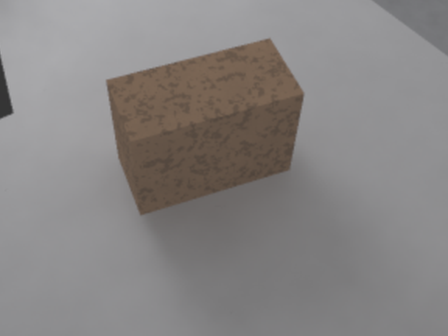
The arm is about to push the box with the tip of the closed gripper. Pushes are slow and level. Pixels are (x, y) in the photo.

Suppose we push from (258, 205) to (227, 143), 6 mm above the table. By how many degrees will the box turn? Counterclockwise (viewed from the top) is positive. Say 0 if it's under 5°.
44
